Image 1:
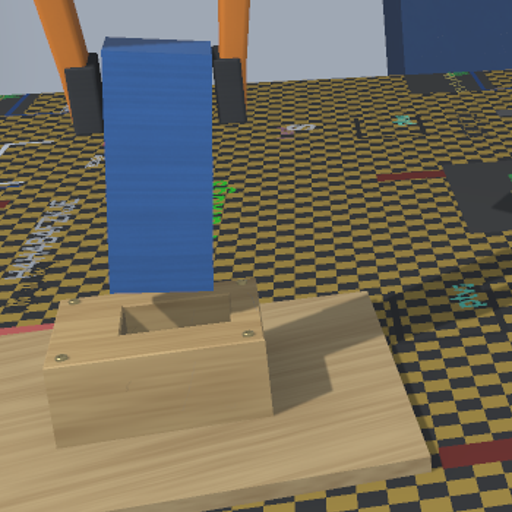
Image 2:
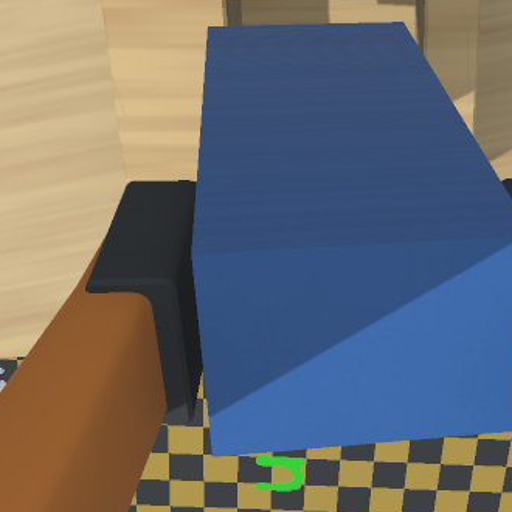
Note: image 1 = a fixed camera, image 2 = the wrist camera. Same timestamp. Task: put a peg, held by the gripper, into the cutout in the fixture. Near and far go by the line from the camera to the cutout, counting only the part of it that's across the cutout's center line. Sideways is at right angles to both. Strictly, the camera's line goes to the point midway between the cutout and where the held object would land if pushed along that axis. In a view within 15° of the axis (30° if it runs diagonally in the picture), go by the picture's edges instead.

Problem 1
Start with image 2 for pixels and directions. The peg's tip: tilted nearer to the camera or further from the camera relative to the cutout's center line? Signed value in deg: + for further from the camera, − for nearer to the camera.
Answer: 0
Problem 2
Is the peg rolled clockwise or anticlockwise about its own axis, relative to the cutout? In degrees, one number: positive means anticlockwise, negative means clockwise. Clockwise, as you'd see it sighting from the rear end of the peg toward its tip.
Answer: 0
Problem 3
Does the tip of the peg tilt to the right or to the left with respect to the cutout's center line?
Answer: left
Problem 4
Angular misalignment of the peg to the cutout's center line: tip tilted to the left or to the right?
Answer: left
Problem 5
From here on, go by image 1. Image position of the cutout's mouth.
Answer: [176, 313]
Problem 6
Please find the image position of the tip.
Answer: [162, 279]
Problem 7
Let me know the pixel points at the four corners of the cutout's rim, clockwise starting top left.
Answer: [123, 305], [228, 293], [230, 320], [120, 334]
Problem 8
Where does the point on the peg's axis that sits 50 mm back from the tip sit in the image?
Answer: [160, 150]
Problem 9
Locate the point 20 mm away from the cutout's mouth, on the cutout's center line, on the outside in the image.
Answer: [169, 263]
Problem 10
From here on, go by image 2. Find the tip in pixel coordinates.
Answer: [309, 93]
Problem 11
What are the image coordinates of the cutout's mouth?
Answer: [327, 72]
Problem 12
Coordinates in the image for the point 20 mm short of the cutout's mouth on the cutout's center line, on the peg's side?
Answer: [325, 104]
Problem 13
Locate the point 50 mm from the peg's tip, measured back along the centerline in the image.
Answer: [334, 204]
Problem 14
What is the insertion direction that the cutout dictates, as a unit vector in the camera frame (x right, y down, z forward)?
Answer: [-0.05, -0.48, 0.87]
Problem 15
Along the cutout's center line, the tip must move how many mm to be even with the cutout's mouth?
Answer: 14.0 mm
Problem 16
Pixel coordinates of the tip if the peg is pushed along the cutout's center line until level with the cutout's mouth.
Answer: [311, 72]
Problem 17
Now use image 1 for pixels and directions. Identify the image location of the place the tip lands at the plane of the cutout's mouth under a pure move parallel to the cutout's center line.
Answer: [167, 314]
